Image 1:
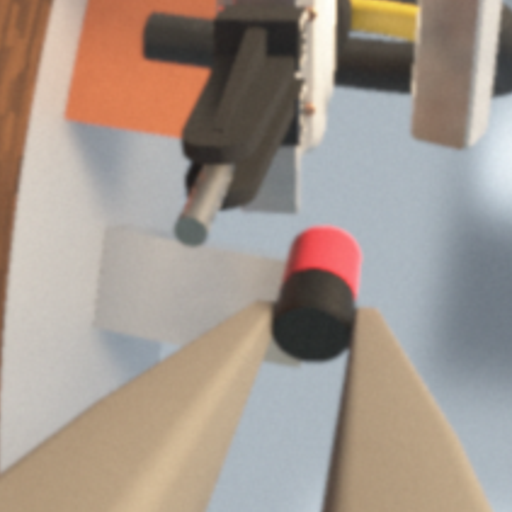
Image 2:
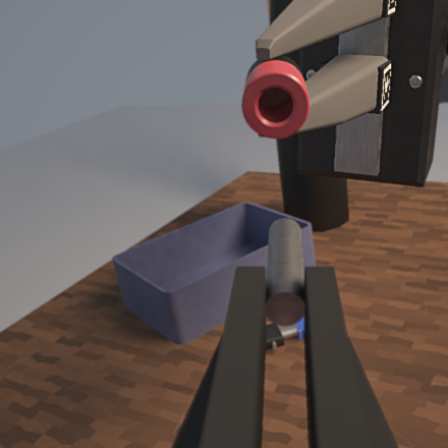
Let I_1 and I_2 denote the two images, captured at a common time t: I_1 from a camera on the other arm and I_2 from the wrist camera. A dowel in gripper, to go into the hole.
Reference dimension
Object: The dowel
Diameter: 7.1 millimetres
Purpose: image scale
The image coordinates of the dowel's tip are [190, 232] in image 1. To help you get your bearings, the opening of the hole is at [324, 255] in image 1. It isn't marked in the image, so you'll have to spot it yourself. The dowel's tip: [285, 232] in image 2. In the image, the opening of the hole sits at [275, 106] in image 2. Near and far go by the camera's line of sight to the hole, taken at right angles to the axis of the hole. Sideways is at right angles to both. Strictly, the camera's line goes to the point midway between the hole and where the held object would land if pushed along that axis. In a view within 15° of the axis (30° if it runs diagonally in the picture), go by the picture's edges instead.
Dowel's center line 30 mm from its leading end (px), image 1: [220, 165]
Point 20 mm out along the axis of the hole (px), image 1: [333, 203]
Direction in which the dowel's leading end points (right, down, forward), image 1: [-0.01, 0.49, -0.87]
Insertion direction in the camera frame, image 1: [-0.03, 0.51, -0.86]
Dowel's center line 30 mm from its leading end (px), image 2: [285, 309]
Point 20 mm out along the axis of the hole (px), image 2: [276, 132]
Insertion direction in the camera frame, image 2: [-0.02, -0.41, 0.91]
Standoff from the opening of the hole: 2.3 mm
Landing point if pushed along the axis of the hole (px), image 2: [284, 228]
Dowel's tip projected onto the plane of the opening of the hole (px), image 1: [187, 238]
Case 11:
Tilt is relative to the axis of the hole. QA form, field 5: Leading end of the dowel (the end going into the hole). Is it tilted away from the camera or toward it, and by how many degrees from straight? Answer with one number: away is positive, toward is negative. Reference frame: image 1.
-2°
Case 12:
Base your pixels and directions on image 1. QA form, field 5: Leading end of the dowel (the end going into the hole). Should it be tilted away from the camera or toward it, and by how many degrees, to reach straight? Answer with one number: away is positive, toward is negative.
2°
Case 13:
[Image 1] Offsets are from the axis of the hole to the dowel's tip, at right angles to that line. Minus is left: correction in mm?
26.9 mm
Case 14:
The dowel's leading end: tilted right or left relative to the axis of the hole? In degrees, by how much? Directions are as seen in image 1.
Right, 1°
